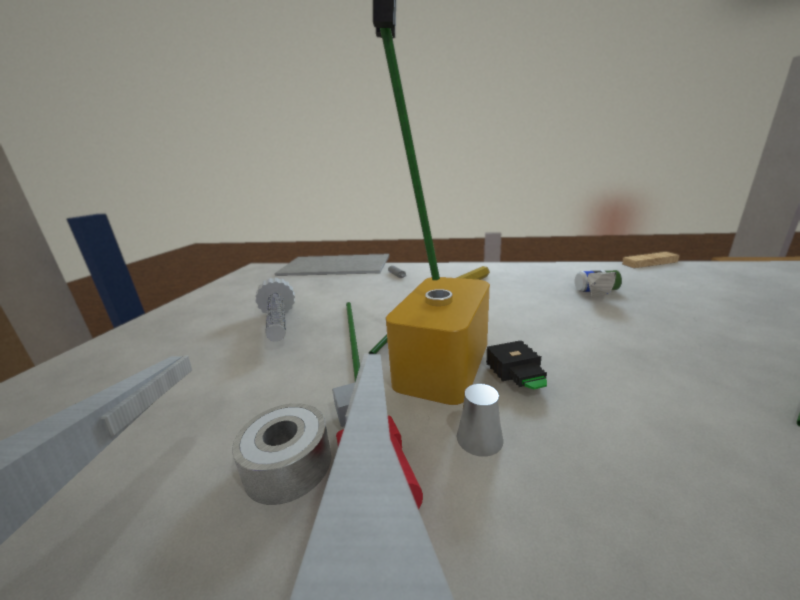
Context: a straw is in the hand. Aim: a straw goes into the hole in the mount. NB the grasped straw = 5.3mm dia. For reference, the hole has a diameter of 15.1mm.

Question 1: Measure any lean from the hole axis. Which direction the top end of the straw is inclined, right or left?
It is inclined to the left.
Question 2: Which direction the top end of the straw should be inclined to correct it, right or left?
It should be inclined to the right.
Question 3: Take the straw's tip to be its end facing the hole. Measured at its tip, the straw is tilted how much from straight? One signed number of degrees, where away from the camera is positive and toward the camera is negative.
+2°
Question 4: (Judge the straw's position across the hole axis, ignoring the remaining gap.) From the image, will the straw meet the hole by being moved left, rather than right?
No
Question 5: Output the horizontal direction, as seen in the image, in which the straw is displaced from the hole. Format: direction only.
left
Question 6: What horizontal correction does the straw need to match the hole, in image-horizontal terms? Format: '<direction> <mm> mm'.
right 1.6 mm
